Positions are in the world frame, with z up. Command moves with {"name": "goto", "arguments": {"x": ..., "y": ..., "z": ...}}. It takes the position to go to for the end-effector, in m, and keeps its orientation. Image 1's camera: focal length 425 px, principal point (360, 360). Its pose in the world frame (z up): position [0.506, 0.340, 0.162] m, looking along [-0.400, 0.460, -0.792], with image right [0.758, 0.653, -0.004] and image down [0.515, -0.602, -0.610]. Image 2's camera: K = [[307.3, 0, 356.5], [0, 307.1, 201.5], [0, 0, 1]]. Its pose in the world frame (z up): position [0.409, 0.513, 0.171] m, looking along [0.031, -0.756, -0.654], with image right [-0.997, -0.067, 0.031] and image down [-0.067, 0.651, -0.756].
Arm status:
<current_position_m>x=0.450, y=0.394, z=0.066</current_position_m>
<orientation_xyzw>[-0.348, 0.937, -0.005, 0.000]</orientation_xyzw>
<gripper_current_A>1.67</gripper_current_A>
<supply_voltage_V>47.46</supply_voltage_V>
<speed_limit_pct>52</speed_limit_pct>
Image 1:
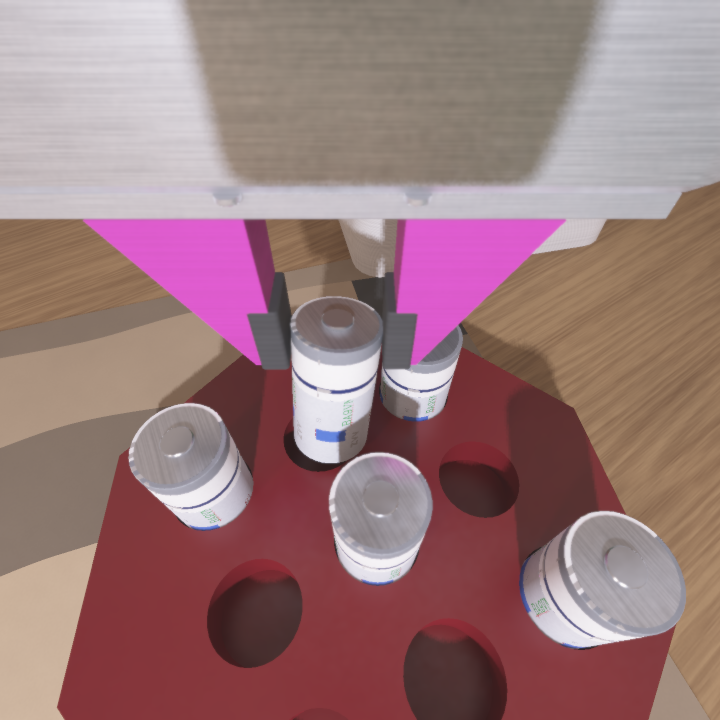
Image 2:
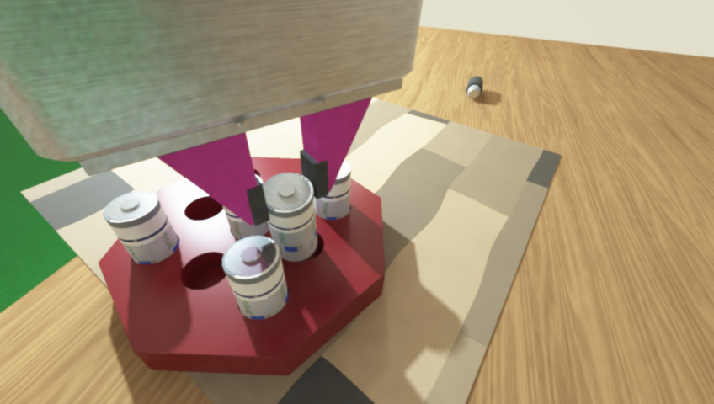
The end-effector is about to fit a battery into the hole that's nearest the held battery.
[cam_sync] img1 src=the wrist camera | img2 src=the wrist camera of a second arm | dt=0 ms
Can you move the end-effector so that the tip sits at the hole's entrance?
{"name": "goto", "arguments": {"x": 0.447, "y": 0.392, "z": 0.062}}
